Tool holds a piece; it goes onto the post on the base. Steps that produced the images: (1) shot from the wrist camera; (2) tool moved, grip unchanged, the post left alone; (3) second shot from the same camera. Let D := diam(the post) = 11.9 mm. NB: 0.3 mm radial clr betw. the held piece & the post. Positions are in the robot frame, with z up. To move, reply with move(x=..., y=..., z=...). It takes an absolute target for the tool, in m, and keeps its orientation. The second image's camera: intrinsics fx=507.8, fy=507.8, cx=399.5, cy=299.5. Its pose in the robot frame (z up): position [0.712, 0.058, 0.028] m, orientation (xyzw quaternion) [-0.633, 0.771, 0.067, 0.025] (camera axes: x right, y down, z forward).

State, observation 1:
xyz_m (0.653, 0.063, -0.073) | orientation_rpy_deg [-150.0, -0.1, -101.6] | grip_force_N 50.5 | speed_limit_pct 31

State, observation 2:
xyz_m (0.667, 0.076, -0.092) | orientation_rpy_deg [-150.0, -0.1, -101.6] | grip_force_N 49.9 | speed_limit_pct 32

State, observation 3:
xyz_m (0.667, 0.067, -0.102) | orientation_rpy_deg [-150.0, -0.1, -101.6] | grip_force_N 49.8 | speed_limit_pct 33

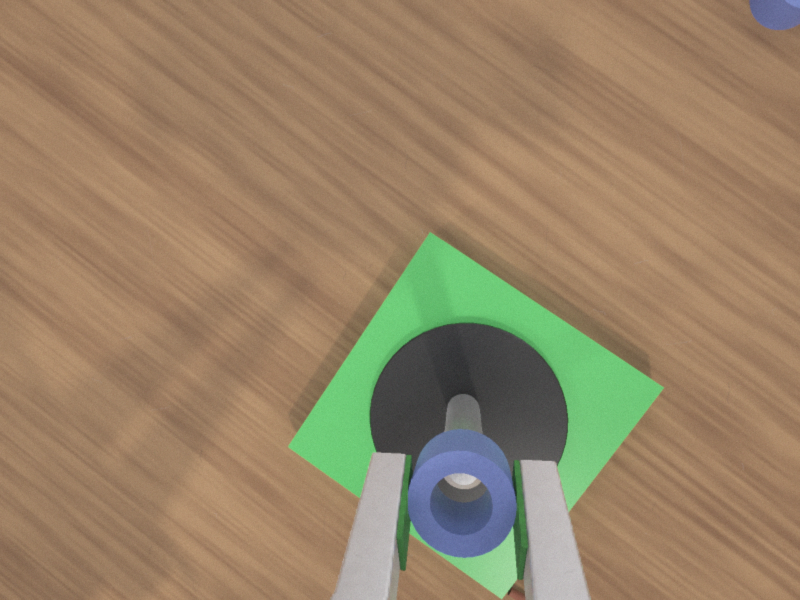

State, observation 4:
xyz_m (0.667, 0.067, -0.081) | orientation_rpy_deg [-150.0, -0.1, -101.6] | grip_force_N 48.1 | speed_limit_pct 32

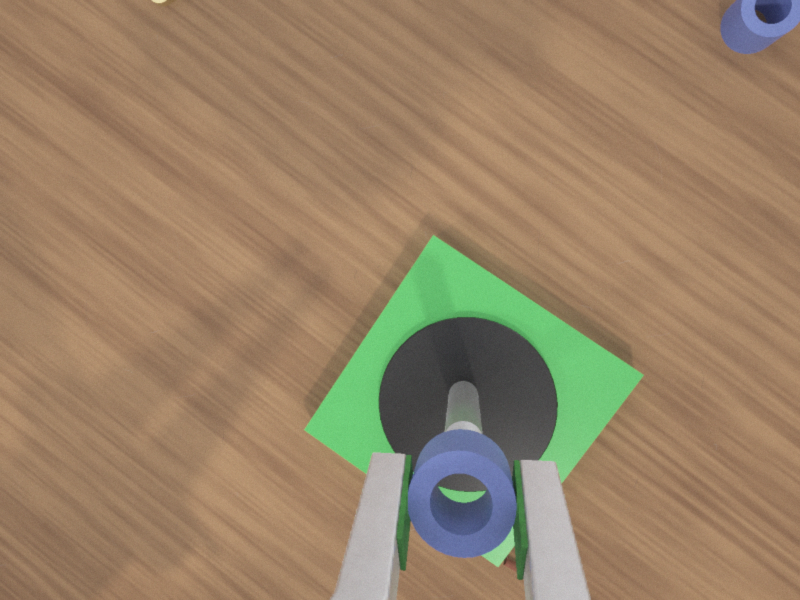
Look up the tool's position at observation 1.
(0.653, 0.063, -0.073)

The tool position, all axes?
(0.667, 0.067, -0.081)

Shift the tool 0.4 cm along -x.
move(x=0.663, y=0.067, z=-0.081)

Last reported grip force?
48.1 N
